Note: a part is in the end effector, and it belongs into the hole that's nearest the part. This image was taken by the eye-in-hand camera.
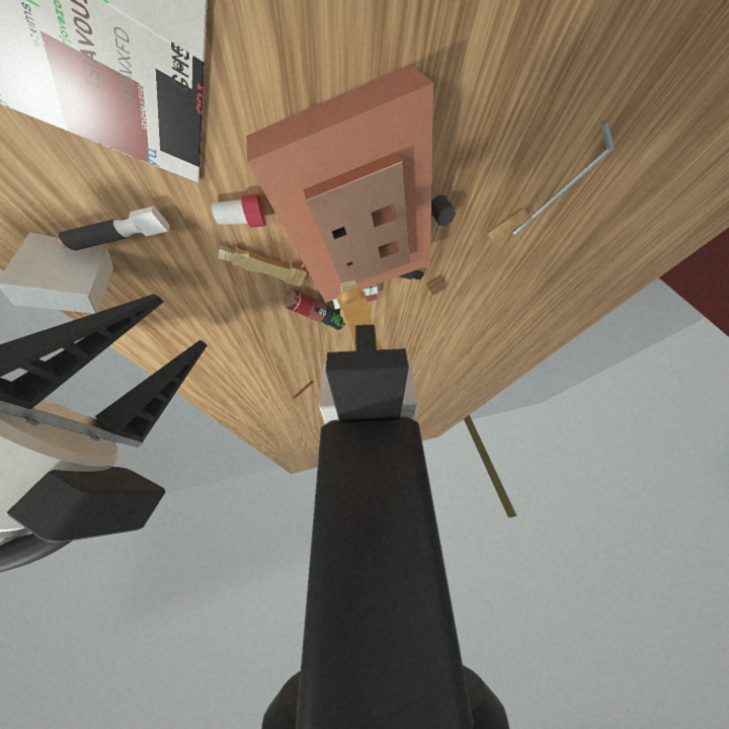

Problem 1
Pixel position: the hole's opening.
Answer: (339, 233)
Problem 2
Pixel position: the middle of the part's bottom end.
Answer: (347, 285)
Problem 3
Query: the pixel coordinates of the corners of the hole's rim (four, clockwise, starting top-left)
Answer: (331, 231), (344, 226), (347, 234), (334, 239)
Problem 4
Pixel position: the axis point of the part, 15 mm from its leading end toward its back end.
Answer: (353, 303)
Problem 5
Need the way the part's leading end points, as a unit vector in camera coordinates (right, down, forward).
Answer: [-0.23, -0.82, 0.52]
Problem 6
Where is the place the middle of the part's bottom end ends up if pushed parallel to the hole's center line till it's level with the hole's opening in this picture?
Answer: (332, 233)
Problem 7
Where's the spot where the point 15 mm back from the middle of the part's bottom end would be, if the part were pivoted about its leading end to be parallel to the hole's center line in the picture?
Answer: (353, 304)
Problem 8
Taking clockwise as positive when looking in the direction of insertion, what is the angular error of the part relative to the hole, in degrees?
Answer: 12°
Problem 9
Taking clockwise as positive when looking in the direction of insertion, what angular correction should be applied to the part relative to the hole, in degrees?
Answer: -12°
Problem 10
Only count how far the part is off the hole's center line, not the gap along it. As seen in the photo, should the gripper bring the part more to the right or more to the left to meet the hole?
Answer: It should bring it more to the right.
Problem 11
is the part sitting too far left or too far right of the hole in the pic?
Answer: too far left
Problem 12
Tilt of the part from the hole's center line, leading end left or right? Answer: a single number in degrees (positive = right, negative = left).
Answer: 0
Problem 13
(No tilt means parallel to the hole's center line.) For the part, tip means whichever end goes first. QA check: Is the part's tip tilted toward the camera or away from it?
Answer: The tip is tilted 3° away from the camera.
